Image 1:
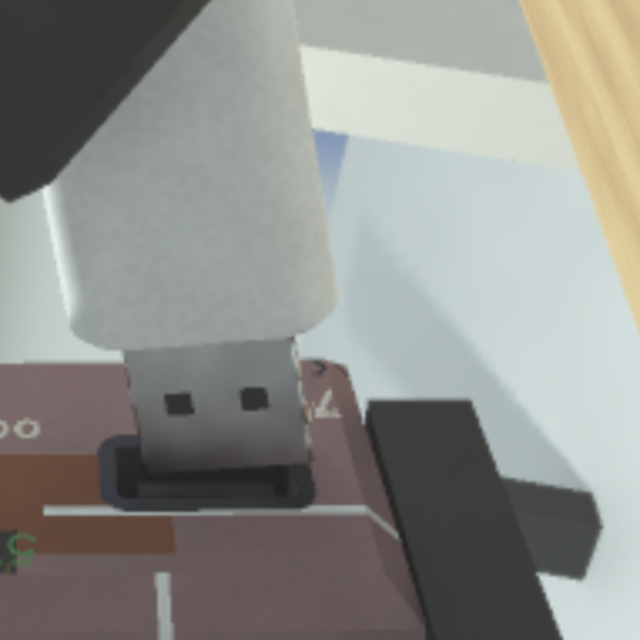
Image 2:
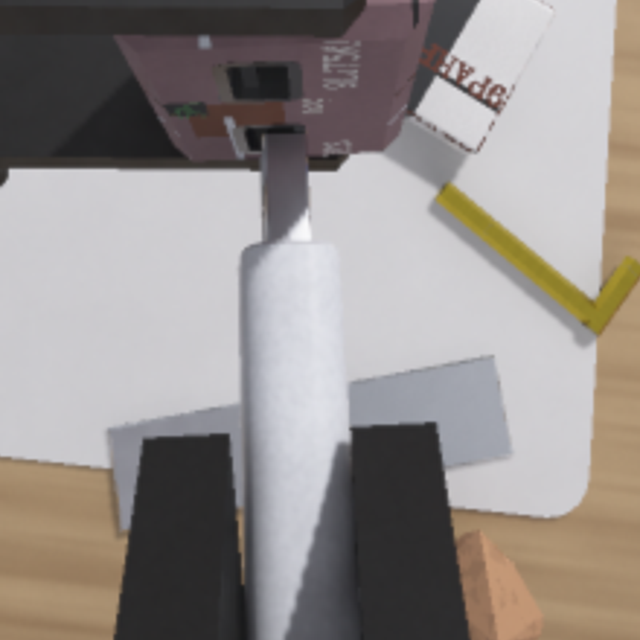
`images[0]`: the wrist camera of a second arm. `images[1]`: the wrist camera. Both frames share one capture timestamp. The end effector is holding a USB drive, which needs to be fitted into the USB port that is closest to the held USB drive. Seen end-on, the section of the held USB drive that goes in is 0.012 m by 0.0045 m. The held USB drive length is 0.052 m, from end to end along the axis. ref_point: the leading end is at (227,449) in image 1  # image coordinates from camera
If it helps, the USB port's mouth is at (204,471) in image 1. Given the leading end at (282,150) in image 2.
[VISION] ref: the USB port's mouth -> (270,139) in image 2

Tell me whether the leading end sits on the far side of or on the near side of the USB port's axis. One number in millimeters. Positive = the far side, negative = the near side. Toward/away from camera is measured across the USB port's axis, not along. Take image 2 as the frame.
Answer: 1.8
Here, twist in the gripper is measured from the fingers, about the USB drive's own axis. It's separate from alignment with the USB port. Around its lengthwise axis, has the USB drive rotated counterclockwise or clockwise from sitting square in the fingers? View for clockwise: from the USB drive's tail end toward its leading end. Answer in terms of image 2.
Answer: Clockwise
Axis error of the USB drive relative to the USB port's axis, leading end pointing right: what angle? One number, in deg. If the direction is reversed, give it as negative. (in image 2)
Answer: 0.0
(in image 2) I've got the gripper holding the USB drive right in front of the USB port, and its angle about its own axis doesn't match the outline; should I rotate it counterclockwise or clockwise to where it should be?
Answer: Rotate it 5.0° counterclockwise.
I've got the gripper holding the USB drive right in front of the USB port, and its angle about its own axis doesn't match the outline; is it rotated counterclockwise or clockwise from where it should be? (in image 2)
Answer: It's rotated 5.0° clockwise from where it should be.
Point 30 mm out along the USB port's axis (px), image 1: (199,86)
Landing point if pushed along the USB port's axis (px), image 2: (281,141)
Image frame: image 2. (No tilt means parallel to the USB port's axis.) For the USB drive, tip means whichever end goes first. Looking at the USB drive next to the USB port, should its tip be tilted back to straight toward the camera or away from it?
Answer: Its tip should be tilted back toward the camera.
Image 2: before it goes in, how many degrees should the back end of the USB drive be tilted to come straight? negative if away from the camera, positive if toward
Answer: -8.1°
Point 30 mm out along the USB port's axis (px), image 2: (281,444)
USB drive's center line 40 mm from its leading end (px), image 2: (298,569)
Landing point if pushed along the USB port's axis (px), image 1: (227,460)
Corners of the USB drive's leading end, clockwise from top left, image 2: (263,131), (306,130), (299,167), (259,168)
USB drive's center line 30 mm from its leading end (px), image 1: (161,70)
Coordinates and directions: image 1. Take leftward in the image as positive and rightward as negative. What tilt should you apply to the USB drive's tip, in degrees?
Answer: 8.1°
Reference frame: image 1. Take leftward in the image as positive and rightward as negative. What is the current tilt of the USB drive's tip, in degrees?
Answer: -8.1°
